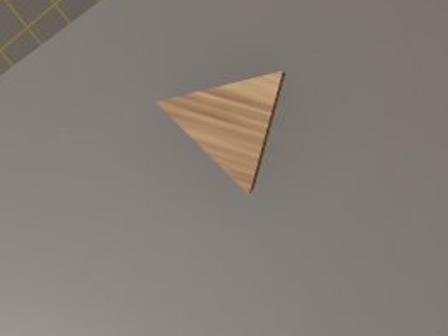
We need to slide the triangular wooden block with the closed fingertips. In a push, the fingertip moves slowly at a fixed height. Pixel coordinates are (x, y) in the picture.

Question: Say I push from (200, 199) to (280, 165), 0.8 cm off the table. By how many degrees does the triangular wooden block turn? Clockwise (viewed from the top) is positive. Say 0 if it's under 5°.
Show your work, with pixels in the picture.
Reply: In the picture, it goes mostly right.
The center of mass is at (232, 122).
The push's line passes below the center of mass.
Pushing right, below the center of mass, turns it counterclockwise.
Answer: -46
